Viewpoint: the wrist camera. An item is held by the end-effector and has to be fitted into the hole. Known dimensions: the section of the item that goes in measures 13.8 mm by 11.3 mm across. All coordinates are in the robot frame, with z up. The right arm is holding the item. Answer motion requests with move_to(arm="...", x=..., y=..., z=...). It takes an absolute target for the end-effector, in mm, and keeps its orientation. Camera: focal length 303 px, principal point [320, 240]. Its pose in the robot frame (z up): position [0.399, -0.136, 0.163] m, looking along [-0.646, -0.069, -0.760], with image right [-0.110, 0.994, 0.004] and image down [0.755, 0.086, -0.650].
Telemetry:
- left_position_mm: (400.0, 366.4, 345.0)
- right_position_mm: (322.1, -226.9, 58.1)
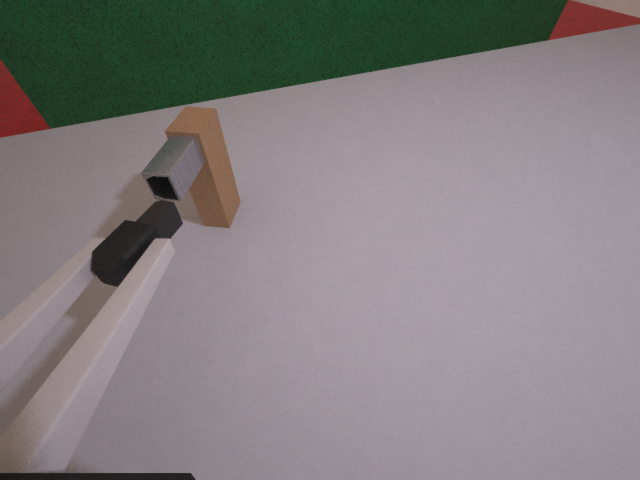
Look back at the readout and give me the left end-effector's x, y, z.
(400.0, 366.4, 345.0)
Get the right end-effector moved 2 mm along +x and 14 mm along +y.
move_to(arm="right", x=324.1, y=-212.9, z=58.1)
